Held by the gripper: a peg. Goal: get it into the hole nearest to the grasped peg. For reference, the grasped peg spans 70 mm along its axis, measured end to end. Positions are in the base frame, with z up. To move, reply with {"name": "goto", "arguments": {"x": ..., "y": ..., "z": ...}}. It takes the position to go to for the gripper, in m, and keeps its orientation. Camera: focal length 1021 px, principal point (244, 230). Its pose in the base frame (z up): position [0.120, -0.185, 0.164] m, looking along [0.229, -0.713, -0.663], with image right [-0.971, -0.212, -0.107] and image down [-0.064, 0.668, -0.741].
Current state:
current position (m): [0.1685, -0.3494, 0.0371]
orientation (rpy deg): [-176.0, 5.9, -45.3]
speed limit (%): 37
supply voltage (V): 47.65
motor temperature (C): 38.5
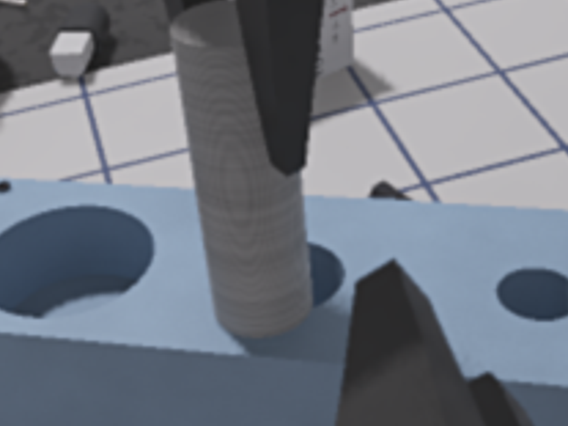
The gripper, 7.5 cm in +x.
{"name": "goto", "arguments": {"x": 0.2435, "y": -0.3494, "z": 0.0371}}
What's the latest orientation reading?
[-176.0, 5.9, -45.3]
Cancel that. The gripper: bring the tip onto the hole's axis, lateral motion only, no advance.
{"name": "goto", "arguments": {"x": 0.1647, "y": -0.3615, "z": 0.0360}}
